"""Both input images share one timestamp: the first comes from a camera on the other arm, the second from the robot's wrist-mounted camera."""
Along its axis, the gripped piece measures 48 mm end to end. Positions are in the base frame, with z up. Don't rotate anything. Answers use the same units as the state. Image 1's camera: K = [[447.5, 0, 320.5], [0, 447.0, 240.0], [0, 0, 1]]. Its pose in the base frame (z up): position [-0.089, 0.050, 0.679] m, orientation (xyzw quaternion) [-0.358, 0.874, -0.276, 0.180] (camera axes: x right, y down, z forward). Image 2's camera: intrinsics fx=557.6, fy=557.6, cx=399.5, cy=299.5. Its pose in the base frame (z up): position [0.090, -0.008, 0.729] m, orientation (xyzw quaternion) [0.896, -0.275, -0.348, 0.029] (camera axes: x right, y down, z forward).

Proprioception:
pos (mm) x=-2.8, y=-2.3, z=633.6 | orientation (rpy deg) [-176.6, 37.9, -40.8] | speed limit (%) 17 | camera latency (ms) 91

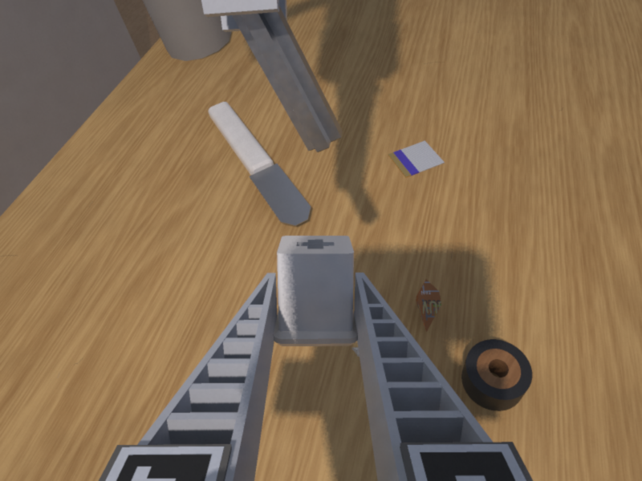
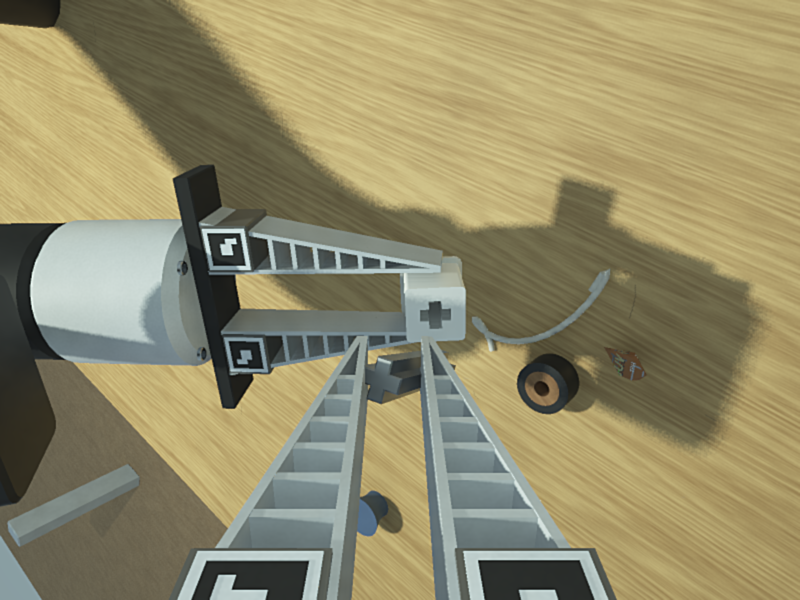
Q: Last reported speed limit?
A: 17%

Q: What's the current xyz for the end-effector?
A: x=-2.8, y=-2.3, z=633.6

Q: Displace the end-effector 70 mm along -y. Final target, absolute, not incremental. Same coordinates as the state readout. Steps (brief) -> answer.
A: Now at x=-2.8, y=-2.3, z=633.6
Move by x=0.0, y=-70.0, z=0.0
x: -2.8 + 0.0 = -2.8
y: -2.3 - 70.0 = -72.3
z: 633.6 + 0.0 = 633.6
Final answer: x=-2.8, y=-72.3, z=633.6

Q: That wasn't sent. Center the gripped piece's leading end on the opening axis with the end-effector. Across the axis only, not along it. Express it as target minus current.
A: x=2.4, y=1.6, z=-0.2
